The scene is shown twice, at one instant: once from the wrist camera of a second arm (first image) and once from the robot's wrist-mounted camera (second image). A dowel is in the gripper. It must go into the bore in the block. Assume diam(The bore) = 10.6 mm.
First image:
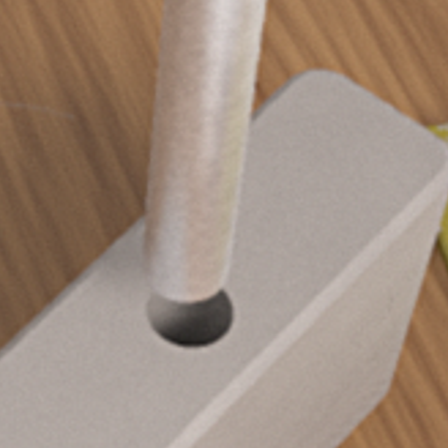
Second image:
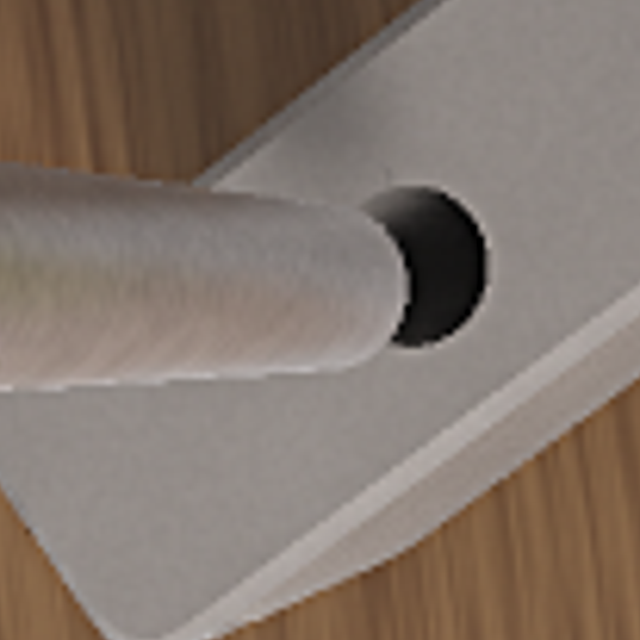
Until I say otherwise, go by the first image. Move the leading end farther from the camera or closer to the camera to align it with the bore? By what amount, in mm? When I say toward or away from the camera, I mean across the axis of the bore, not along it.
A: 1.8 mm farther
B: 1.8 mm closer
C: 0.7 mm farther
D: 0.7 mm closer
A

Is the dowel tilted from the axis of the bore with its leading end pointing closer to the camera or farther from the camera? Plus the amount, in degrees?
Closer, 1.7 degrees

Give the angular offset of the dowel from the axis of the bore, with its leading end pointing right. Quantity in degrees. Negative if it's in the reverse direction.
1.7

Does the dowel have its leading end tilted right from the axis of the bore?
Yes

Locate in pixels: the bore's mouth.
(190, 311)

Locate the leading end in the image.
(184, 270)

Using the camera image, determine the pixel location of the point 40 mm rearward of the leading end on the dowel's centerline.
(210, 36)

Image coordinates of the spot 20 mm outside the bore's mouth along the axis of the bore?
(206, 213)

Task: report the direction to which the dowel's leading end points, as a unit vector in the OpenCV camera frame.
[0.03, 0.56, 0.82]

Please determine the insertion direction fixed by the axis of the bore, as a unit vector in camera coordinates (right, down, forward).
[0.00, 0.54, 0.84]

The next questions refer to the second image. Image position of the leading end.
(331, 287)

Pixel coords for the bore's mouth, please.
(409, 266)

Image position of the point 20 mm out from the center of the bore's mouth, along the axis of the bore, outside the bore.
(315, 272)

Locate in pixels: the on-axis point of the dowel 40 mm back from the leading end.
(60, 277)

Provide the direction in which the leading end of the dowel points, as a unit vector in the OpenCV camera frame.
[0.28, 0.01, 0.96]

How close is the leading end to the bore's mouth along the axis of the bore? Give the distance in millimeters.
10.8 mm

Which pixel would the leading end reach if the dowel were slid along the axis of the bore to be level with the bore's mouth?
(381, 283)

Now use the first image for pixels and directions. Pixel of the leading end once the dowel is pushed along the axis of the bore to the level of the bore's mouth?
(176, 321)

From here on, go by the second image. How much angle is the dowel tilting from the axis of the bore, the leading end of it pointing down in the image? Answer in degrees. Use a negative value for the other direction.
2.2

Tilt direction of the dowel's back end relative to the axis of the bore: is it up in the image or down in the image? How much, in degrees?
Up, 2.2 degrees

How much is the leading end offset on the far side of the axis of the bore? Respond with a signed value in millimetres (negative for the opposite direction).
2.0

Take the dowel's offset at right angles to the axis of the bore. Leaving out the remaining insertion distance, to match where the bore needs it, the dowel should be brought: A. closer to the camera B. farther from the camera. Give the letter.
A
